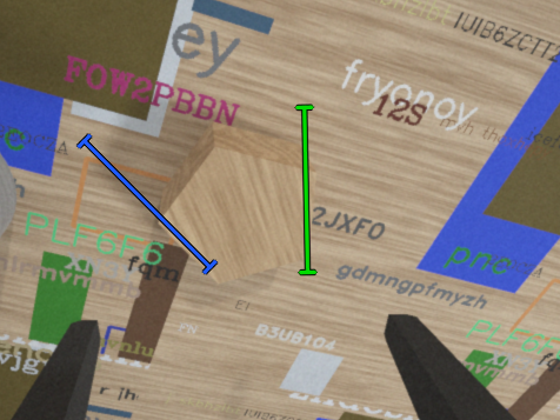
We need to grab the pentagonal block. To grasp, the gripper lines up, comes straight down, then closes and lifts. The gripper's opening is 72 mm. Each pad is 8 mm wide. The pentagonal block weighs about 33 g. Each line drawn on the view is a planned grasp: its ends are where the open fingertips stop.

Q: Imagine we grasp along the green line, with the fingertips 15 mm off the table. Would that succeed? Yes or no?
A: Yes
